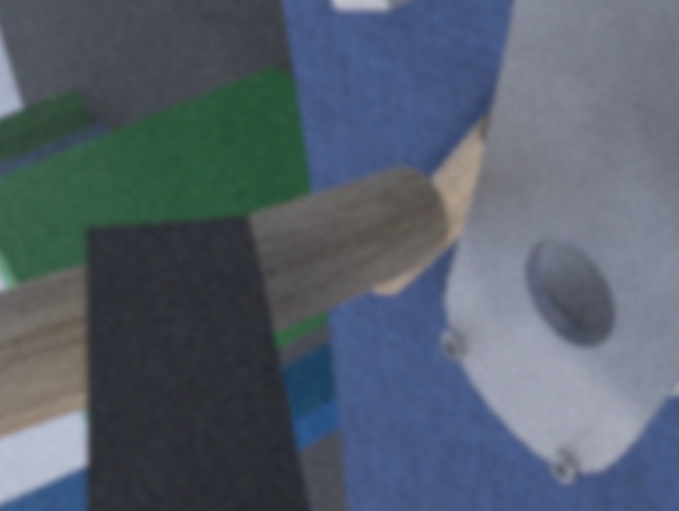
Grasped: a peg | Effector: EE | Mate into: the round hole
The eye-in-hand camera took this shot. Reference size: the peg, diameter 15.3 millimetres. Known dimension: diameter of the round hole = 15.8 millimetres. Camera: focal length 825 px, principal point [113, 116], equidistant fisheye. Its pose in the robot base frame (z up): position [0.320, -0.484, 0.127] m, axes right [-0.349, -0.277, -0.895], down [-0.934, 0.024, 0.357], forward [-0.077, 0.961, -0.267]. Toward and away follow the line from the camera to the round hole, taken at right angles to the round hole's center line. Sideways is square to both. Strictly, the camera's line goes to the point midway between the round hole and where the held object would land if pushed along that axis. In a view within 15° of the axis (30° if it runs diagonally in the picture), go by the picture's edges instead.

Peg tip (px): [408, 216]
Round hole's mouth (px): [568, 294]
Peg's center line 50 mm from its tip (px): [125, 322]
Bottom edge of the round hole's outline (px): [597, 347]
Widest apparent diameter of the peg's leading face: 101 px
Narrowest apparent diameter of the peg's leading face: 74 px
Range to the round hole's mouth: 11.0 cm
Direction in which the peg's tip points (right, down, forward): [0.85, -0.17, 0.50]
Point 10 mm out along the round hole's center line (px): [516, 333]
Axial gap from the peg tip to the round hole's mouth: 2.4 mm
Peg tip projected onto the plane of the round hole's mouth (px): [420, 210]
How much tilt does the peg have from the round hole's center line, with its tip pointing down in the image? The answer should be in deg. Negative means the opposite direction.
3
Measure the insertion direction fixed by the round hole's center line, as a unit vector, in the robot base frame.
[0.00, 0.00, -1.00]
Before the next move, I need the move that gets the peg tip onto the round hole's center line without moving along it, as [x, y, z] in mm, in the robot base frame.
[-9.7, -28.1, 0.0]
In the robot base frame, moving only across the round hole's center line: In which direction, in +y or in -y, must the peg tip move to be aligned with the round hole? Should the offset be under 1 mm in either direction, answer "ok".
-y
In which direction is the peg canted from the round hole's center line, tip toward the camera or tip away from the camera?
Away
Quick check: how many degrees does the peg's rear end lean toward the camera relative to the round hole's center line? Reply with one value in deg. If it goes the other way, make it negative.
17
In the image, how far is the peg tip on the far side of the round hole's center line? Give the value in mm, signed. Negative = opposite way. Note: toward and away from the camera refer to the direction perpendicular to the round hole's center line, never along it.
20.8
